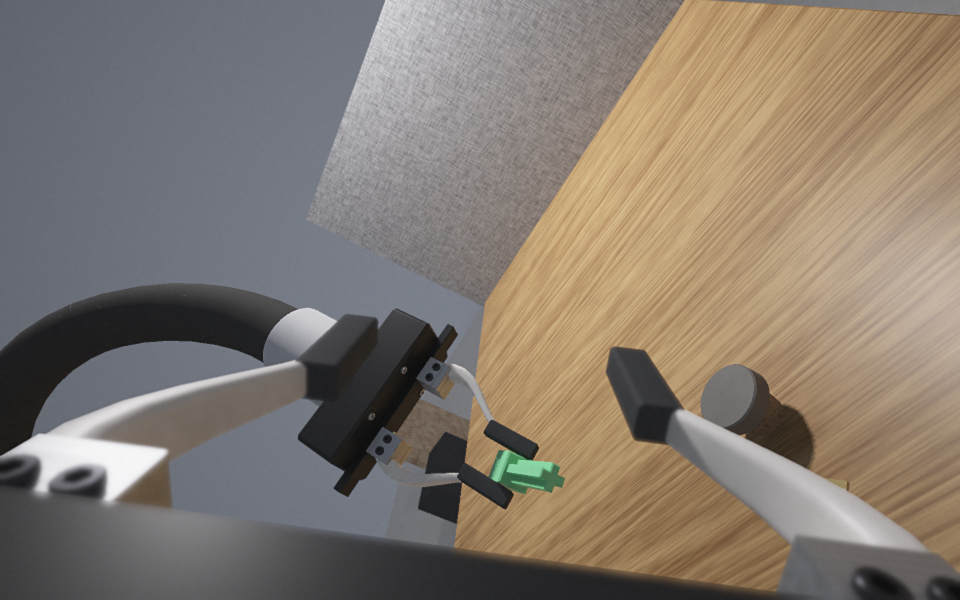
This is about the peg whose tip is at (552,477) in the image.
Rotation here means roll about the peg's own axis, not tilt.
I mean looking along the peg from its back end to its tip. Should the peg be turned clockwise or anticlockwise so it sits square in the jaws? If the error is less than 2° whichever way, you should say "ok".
anticlockwise
